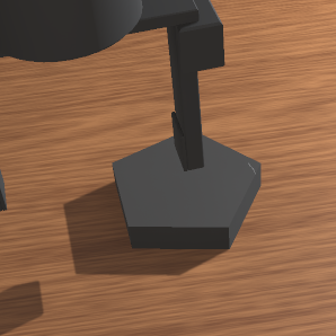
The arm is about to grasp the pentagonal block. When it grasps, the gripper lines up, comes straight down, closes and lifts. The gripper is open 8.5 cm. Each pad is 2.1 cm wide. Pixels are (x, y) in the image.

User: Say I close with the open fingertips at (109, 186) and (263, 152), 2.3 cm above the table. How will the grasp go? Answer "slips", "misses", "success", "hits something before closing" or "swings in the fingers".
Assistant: misses
